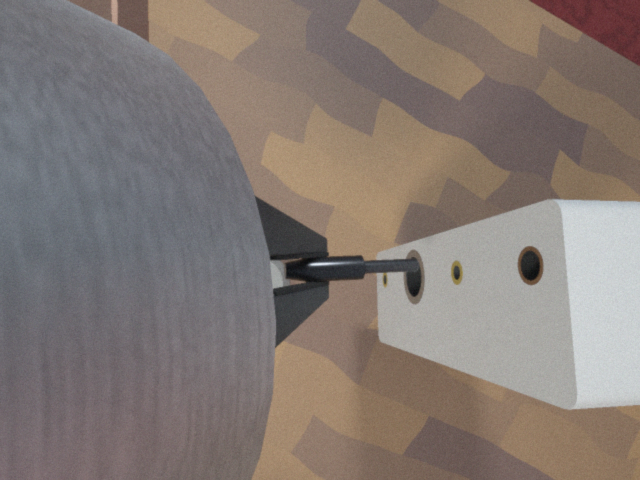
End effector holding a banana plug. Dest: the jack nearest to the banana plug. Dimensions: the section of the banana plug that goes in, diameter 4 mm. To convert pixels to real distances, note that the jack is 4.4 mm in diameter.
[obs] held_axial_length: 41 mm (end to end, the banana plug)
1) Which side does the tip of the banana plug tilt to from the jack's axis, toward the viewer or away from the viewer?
away
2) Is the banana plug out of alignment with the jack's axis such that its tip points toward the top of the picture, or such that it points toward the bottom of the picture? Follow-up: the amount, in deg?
up, 2 deg
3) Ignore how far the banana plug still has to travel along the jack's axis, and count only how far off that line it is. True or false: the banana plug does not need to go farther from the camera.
True
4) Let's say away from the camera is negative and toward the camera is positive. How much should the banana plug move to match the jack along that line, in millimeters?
+5.0 mm
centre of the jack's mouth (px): [456, 272]
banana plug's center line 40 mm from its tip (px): [288, 270]
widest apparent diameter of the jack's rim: 15 px
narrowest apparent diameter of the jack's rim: 7 px
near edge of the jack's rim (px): [460, 272]
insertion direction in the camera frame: [0.99, 0.01, 0.17]
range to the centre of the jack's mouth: 13.4 cm
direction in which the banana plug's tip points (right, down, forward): [0.98, -0.03, 0.21]
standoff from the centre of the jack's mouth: 10.3 mm
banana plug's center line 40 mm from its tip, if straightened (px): [287, 264]
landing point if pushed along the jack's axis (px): [448, 264]
